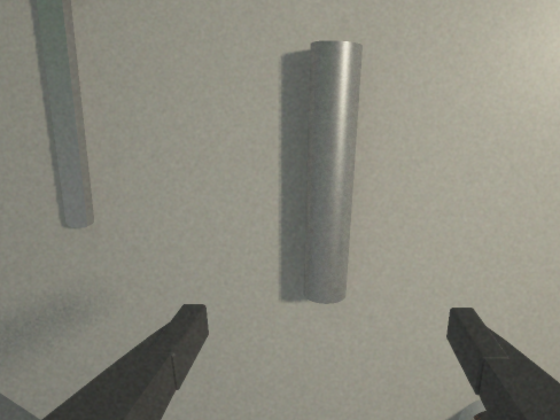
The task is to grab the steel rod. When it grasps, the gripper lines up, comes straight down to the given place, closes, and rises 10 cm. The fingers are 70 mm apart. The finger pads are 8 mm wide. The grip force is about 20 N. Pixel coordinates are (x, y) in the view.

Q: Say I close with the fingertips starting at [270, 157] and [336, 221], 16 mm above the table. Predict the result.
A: A finger hits the steel rod on the way in.
